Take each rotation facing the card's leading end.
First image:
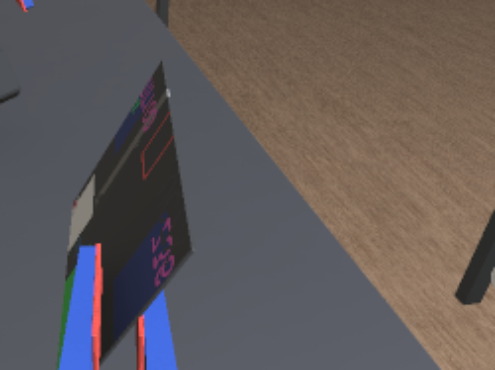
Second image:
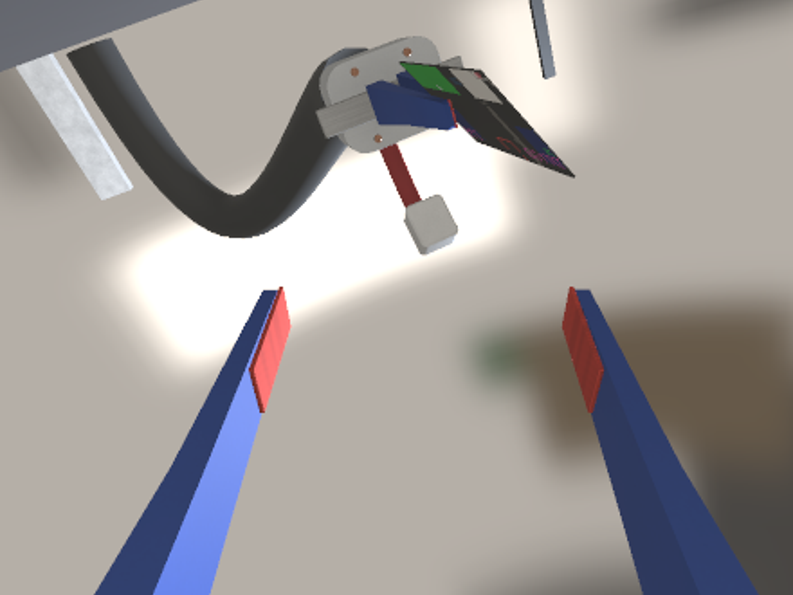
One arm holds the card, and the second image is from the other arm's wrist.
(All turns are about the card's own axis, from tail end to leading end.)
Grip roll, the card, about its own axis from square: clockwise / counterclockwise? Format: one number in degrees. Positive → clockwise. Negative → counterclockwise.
-30
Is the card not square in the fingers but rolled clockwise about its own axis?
No
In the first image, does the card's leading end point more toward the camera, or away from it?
Away
